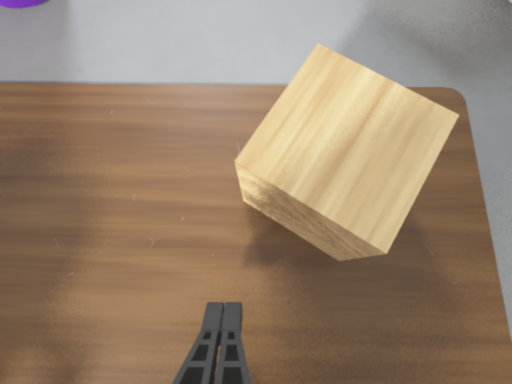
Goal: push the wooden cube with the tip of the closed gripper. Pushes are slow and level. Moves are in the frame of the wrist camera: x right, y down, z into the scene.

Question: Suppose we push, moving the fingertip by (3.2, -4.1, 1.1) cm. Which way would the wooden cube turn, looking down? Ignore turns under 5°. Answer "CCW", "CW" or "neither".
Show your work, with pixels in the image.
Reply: The push goes from (224, 308) to (302, 203).
In the image, it goes mostly up.
The center of mass is at (329, 166). Projected to the push's height, it's at (325, 172).
The push's line passes through the center of mass.
Pushing up, through the center of mass, slides it with almost no turn.
Answer: neither
